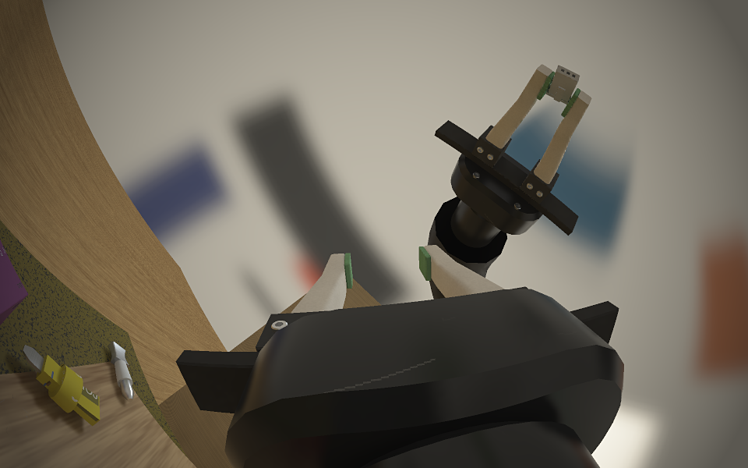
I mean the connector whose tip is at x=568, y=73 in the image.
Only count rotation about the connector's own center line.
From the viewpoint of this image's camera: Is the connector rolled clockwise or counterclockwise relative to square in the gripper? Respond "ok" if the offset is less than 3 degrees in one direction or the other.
Counterclockwise
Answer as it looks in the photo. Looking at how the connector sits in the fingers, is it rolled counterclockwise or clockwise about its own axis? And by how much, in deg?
Counterclockwise, 9 degrees
